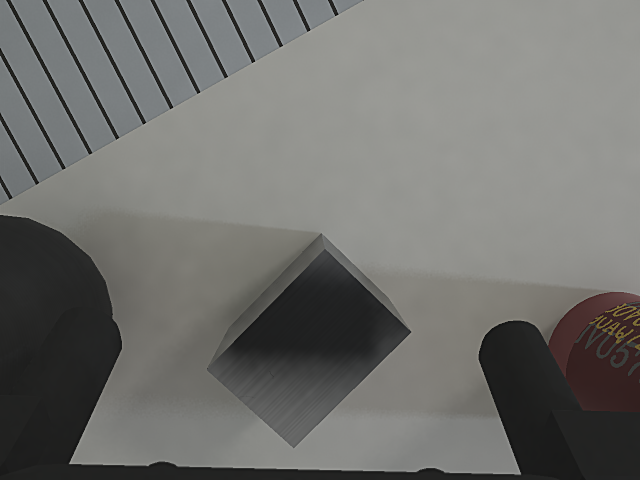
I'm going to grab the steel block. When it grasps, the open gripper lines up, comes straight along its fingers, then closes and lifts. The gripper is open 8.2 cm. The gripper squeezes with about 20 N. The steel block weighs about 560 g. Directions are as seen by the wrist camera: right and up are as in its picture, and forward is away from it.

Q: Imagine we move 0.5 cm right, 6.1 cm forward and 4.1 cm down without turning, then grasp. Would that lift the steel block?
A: No.

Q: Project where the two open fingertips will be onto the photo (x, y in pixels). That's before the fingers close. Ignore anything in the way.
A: (204, 415) and (437, 421)

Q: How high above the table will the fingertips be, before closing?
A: 1.4 cm
